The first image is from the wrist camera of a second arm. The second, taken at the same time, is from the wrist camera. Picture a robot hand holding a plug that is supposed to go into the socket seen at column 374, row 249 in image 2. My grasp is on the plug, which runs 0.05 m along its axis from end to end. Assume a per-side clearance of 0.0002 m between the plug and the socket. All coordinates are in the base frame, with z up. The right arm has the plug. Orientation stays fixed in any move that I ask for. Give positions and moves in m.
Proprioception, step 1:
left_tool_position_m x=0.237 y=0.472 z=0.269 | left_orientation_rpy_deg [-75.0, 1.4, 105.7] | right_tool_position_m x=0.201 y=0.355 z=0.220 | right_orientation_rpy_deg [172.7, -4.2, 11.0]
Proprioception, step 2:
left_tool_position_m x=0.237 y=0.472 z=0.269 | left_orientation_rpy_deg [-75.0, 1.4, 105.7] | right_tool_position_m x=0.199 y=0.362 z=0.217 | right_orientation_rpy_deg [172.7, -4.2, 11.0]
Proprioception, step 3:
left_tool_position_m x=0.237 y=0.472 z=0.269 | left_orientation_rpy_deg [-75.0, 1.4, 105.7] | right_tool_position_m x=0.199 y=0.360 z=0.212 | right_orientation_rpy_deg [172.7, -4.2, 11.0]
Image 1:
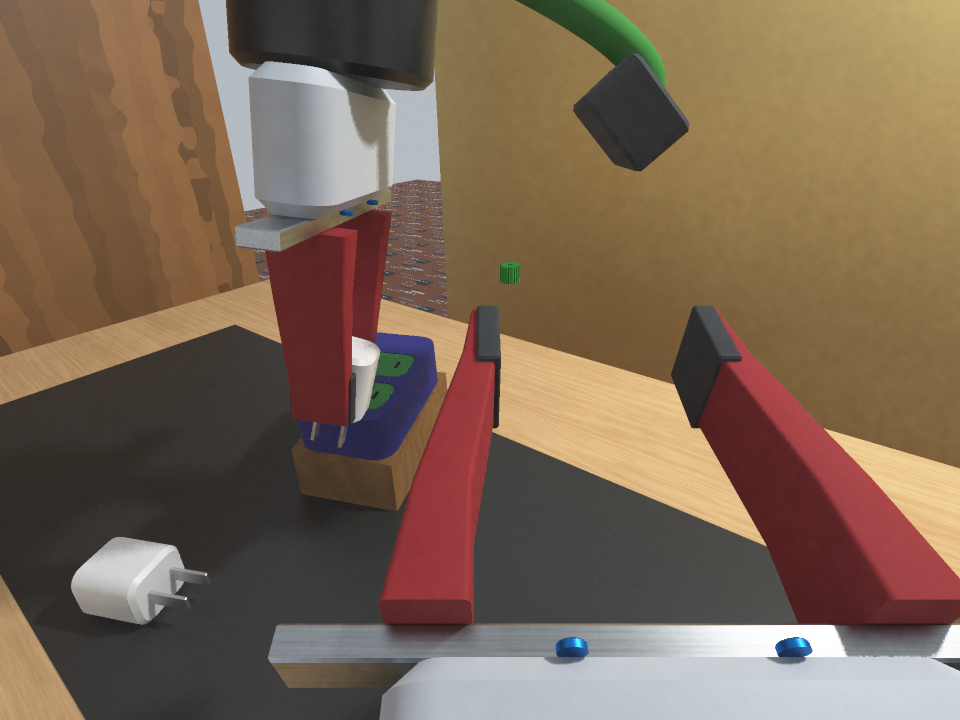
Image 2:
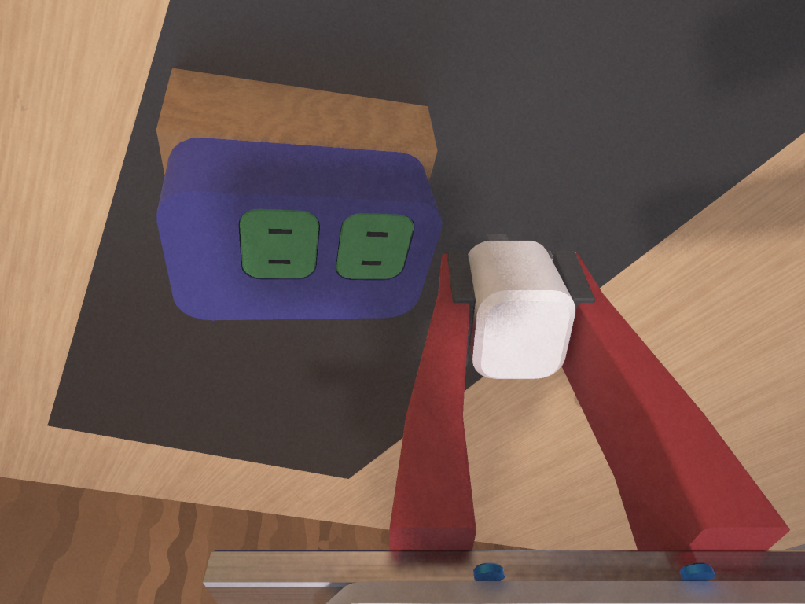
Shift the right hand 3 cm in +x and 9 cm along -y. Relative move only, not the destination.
x=0.030 y=-0.090 z=0.000
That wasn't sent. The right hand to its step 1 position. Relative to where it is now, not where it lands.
x=0.002 y=-0.005 z=0.008
